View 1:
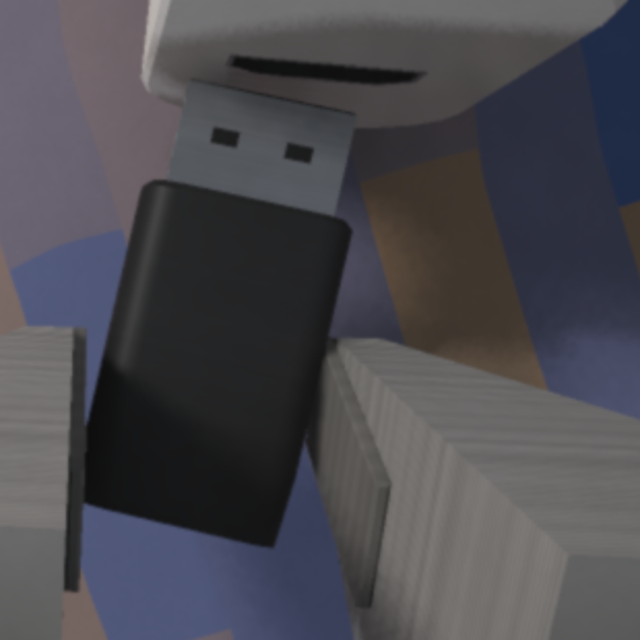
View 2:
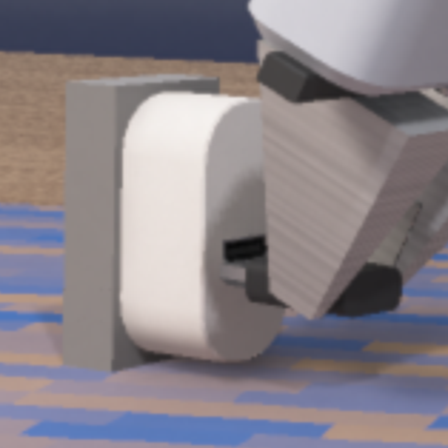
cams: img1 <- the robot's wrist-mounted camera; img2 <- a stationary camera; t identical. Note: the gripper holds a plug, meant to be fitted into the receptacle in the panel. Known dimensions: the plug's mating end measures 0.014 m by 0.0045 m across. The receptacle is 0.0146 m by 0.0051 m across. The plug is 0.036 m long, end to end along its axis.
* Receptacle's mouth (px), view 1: (321, 71)
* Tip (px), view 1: (269, 100)
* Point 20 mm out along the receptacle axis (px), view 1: (295, 316)
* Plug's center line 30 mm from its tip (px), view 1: (189, 446)
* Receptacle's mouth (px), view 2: (246, 250)
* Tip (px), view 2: (242, 271)
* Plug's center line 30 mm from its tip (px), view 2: (349, 288)
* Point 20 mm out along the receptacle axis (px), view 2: (323, 259)
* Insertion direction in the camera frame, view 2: [-0.87, -0.06, 0.50]
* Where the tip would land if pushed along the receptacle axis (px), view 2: (235, 270)
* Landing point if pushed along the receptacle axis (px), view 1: (271, 77)

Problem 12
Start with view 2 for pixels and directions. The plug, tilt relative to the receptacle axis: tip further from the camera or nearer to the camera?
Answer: Further

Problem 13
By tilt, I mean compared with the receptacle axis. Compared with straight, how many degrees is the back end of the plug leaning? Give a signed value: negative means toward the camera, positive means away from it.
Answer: -6.7°

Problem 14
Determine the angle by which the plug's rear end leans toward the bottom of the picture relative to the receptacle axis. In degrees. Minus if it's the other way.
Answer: 1.4

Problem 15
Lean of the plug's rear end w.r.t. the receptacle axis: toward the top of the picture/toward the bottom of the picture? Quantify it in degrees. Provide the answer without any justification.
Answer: Down, 1.4°

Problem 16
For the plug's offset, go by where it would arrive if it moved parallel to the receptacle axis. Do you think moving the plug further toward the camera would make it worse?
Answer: Yes

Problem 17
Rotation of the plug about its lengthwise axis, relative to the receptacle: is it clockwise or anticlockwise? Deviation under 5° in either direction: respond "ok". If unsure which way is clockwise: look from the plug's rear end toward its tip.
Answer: ok

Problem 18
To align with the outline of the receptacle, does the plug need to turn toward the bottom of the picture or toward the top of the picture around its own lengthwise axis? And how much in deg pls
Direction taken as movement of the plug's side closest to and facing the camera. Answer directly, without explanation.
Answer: 0.0°

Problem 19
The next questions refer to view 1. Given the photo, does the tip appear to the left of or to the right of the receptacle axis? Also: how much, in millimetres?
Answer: Left, 4 mm

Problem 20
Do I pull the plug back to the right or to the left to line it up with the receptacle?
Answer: right

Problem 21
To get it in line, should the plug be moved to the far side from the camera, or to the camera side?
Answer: To the camera side, 3 mm.
